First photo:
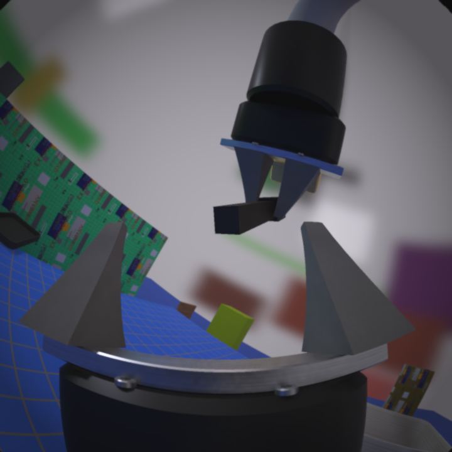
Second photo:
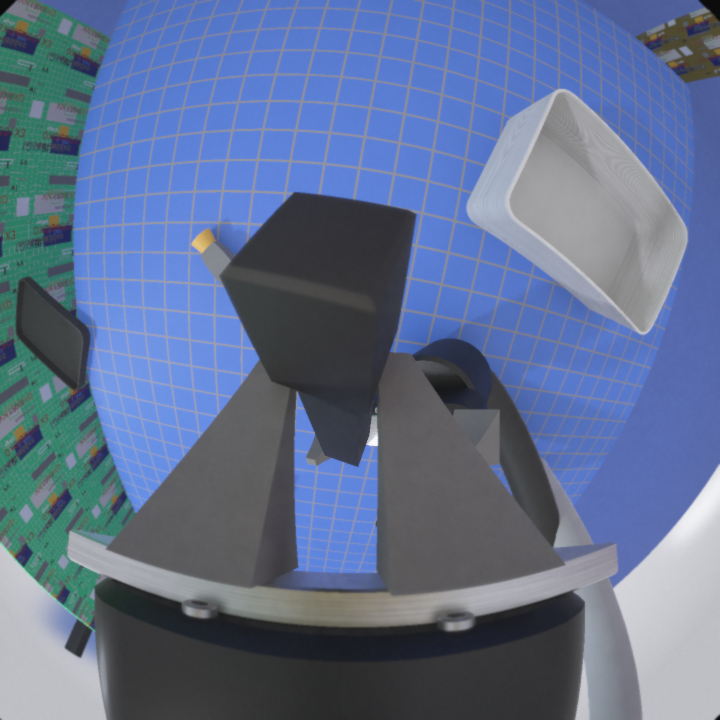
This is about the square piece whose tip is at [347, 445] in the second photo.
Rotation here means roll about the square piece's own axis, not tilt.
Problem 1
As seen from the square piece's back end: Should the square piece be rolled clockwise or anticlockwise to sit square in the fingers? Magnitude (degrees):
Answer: Anticlockwise, 19°
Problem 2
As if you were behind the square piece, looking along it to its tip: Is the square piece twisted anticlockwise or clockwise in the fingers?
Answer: Clockwise
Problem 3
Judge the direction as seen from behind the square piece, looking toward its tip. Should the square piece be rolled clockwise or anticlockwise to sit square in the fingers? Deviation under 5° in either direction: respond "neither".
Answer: Anticlockwise
